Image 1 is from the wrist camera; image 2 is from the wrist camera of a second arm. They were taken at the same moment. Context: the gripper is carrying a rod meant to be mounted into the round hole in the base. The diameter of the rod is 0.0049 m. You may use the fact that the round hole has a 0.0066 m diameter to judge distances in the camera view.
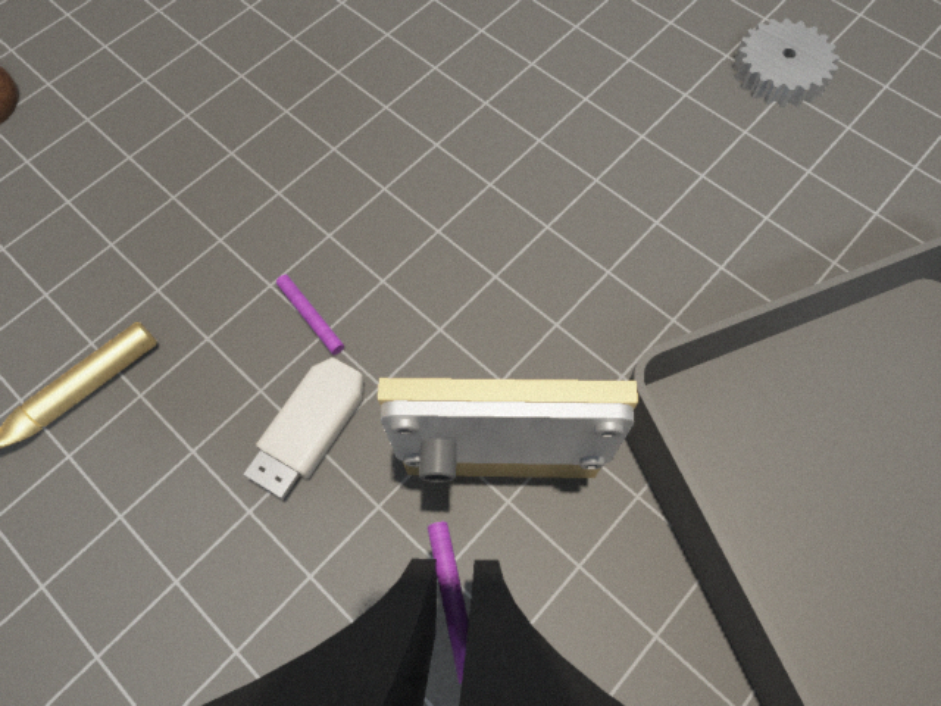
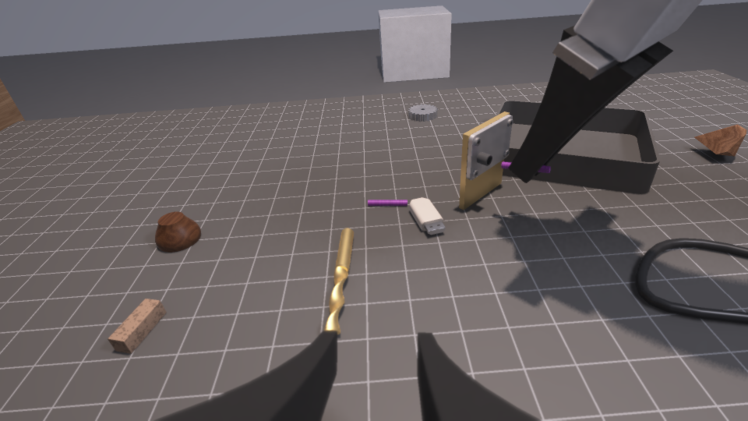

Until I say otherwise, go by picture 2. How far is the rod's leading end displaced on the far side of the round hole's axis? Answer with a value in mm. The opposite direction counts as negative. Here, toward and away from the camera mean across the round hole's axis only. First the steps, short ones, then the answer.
Picture 2: leading end at (502, 165), round hole at (489, 160)
Picture 1: leading end at (437, 525), round hole at (437, 478)
Let g be the gap along the axis, d the offset away from picture 2's camera, and s the offset downward in picture 2
s ≈ 0.1 mm
In picture 2 it looks 10.3 mm out along the axis: 0.89 g + 0.46 d = 10.3
In picture 1 it looks 0.5 mm across the axis (right is positive): 0.89 d - 0.45 s = 0.5
Solving: g = 11.3 mm, d = 0.6 mm
=> 0.6
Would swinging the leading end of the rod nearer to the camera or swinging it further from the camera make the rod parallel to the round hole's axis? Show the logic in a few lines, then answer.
If it were straight, the rod would be seen about 65° from end-on
It's seen about 74° from end-on
Its back end leans 74 - 65 = 9° further from the camera, so its leading end points nearer to the camera
=> further
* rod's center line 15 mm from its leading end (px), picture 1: (450, 588)
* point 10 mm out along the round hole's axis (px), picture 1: (435, 519)
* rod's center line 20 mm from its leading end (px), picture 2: (529, 167)
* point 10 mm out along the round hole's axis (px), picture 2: (500, 164)
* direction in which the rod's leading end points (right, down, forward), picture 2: [-0.85, -0.16, 0.51]
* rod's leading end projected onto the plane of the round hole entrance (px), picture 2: (489, 160)
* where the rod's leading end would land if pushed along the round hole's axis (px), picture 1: (439, 478)
